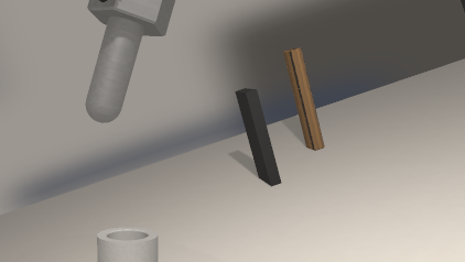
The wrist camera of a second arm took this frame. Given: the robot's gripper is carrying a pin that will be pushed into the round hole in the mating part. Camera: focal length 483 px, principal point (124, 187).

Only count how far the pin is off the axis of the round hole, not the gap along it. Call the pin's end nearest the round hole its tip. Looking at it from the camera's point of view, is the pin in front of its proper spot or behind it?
front
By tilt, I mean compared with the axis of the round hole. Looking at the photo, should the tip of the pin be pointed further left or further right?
It should be pointed further right.
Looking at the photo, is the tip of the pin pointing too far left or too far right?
It's pointing too far left.
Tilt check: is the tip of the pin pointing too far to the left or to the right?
left
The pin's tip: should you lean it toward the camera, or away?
away
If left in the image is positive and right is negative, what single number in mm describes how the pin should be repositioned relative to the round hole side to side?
-7 mm
